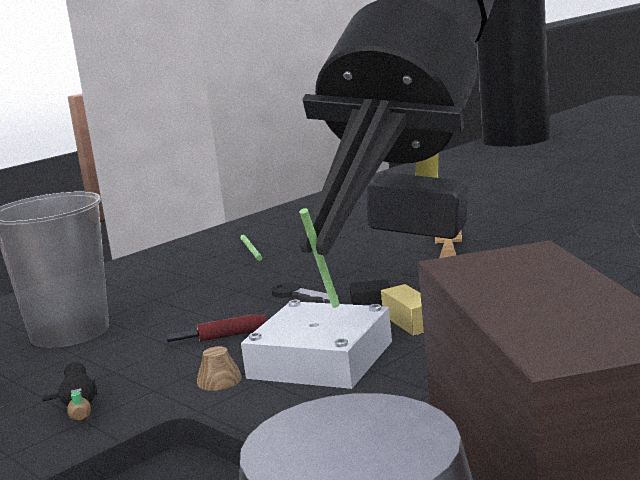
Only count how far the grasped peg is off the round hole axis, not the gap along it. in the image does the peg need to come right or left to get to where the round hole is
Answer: left

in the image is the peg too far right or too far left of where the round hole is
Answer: too far right

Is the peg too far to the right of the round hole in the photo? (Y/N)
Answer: Y

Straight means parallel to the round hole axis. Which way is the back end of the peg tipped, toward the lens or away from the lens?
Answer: Toward the lens

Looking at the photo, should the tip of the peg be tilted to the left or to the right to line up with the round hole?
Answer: To the left.

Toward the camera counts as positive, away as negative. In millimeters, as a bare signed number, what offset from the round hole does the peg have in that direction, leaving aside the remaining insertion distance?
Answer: -3.9

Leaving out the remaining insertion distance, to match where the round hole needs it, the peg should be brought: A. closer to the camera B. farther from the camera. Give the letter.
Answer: A

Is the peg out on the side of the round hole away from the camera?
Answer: Yes
